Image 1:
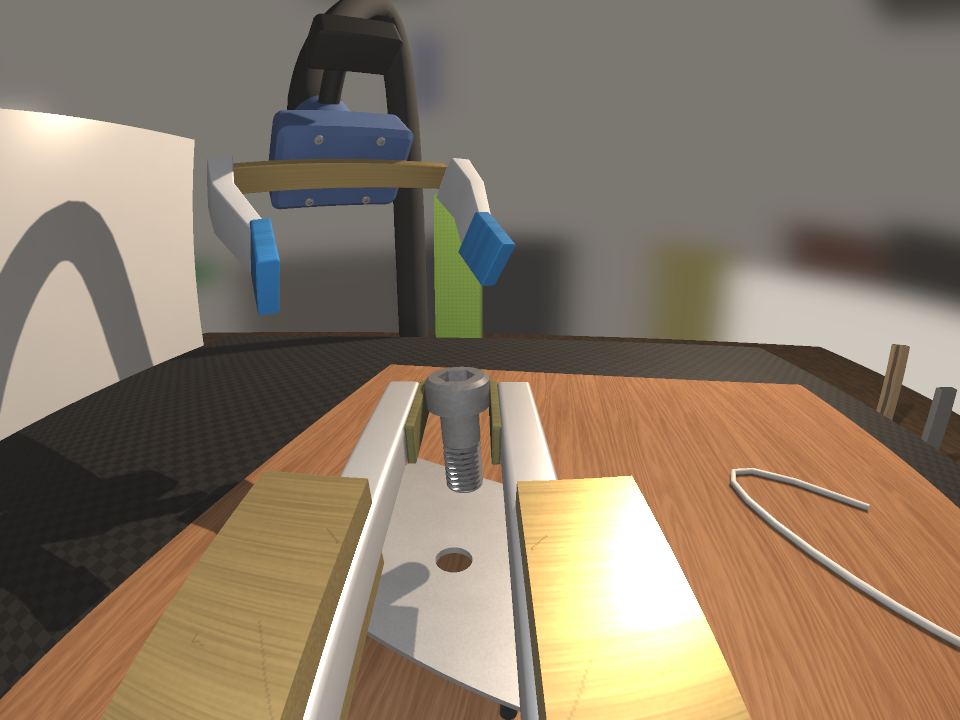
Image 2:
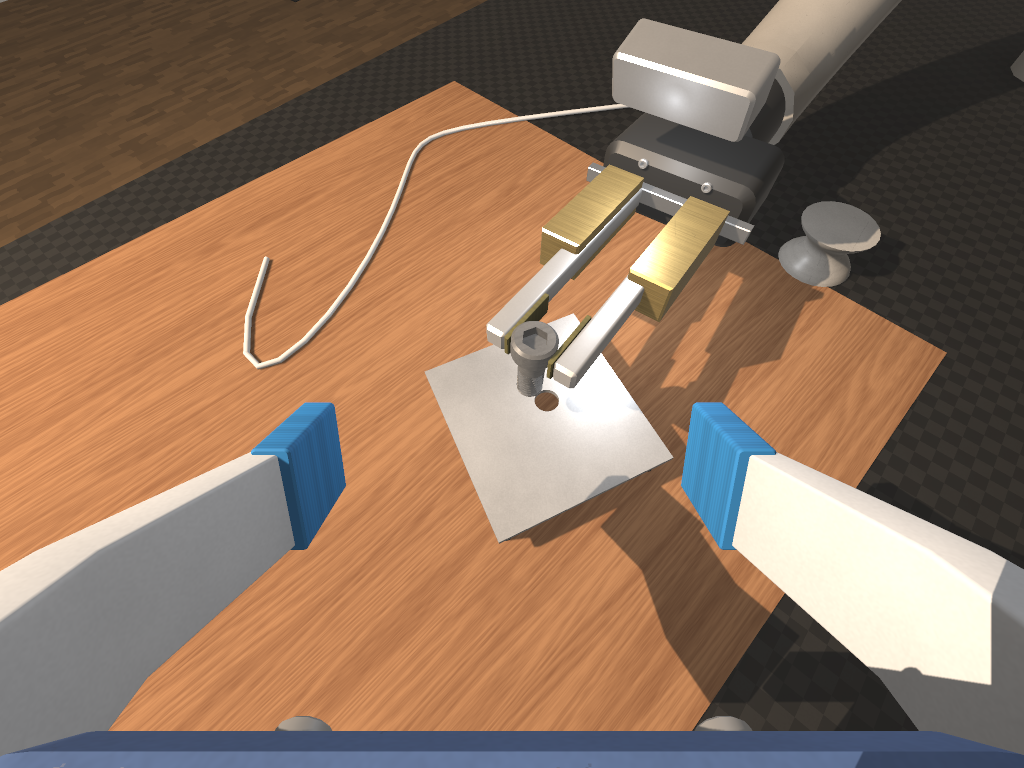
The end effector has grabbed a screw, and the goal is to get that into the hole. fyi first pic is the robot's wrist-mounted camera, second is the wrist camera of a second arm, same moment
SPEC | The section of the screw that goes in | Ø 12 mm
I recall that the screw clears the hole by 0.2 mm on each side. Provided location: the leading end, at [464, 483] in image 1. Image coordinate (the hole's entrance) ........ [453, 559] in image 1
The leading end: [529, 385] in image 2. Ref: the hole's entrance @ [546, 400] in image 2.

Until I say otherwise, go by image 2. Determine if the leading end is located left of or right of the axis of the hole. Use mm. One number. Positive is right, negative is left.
-9

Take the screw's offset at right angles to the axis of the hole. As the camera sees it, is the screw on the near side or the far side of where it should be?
the near side

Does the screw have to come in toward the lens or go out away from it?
out

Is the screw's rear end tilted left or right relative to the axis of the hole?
right

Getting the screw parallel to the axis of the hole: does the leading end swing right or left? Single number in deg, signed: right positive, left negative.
+3
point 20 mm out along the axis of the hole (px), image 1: [451, 514]
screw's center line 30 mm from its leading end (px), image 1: [458, 398]
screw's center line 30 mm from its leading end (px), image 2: [533, 348]
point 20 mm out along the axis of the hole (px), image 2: [548, 379]
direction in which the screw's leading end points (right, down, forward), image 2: [-0.03, 0.50, 0.86]
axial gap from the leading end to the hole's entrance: 25 mm
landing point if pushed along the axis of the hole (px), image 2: [529, 411]
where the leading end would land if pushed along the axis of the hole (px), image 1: [466, 540]
